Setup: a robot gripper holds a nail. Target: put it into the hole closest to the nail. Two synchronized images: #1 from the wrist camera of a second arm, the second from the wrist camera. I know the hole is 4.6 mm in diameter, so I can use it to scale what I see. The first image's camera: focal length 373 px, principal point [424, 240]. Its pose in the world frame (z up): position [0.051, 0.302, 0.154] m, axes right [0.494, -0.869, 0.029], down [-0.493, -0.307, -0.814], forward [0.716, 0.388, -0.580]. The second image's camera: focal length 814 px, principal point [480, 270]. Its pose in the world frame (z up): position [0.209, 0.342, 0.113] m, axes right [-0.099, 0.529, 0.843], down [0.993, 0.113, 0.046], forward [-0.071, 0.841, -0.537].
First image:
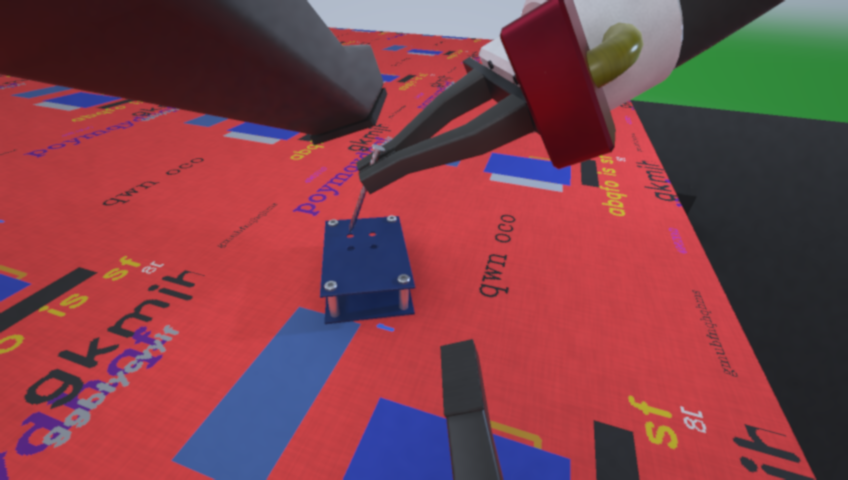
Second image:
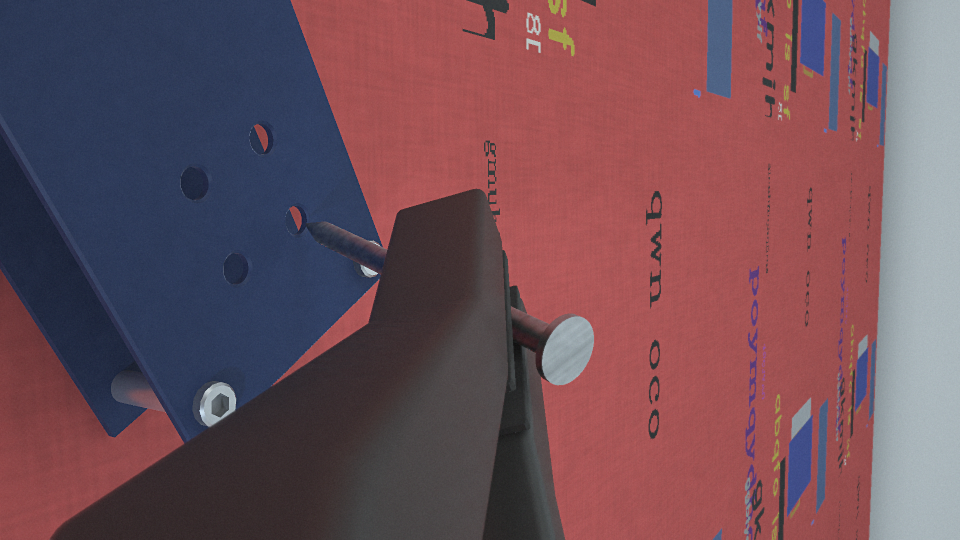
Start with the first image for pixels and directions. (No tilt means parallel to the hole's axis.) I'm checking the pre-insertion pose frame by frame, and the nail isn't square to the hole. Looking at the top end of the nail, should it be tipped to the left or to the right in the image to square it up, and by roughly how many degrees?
To the left, about 21°

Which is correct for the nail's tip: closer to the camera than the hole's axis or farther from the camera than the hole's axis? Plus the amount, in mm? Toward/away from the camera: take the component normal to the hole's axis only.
0.7 mm farther

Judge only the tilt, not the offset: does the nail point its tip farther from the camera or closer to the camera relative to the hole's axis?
closer

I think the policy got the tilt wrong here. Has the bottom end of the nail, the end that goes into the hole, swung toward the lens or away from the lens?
toward
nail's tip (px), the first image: [349, 232]
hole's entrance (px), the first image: [350, 235]
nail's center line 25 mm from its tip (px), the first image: [361, 197]
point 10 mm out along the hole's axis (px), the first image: [348, 221]
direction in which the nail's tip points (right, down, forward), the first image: [-0.37, 0.81, 0.45]
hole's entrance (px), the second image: [298, 220]
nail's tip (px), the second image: [306, 224]
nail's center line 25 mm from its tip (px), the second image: [396, 268]
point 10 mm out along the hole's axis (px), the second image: [346, 221]
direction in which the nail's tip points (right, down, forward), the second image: [-0.63, -0.27, 0.73]
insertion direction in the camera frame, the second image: [-0.84, -0.05, 0.54]
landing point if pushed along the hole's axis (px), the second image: [299, 224]
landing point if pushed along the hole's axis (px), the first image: [350, 234]
